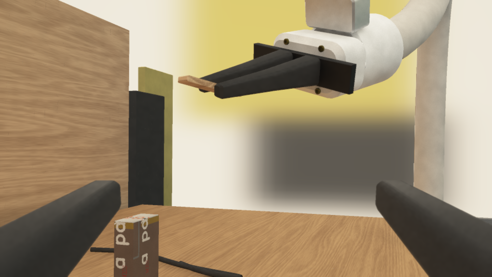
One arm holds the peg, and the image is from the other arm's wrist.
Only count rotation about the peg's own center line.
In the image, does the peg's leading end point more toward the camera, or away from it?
Toward

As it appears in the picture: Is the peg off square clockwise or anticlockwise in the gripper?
Anticlockwise

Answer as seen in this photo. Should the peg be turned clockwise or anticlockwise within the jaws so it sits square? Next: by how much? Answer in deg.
Clockwise, 17 degrees
